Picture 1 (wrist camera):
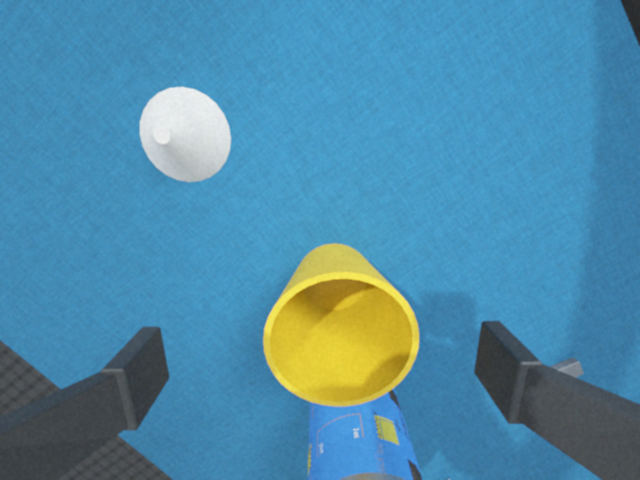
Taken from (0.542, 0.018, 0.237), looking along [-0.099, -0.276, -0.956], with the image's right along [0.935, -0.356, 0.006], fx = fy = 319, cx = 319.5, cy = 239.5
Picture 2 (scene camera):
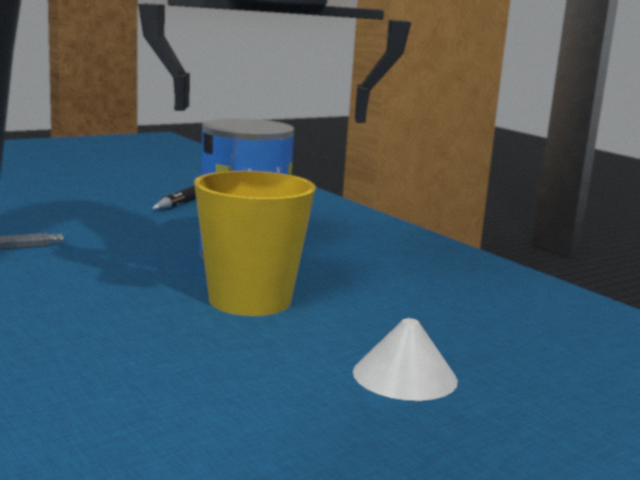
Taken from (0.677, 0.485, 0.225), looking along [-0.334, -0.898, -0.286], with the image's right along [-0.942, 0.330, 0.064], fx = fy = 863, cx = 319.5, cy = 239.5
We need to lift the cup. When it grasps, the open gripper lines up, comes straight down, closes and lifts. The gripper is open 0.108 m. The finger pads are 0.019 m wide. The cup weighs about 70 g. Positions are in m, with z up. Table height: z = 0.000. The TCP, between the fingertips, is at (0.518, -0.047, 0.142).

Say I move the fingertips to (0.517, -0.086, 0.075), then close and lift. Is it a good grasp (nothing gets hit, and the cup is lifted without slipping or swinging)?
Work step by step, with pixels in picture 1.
Open fingertips: (249, 334) and (434, 331)
Their height above the table: 0.075 m
Way in: clear.
The fingers overlap it by 0.012 m from their tips.
Width at the pads: 0.084 m
Once gripped, the pads press on it head-on.
Weight: about 70 g
Center of mass: (336, 302), 0.001 m horizontally from the middle of where it's gripped
The pads can hold that.
Answer: Yes.

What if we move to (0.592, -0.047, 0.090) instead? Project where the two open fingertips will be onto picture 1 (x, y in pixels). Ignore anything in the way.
(351, 237) and (575, 233)

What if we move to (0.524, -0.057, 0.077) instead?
(239, 290) and (435, 287)

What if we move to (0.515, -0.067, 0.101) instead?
(217, 335) and (438, 331)

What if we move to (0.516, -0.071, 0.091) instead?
(229, 329) and (436, 325)

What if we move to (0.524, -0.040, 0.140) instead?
(174, 328) and (484, 323)

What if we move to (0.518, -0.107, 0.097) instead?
(259, 389) and (461, 385)
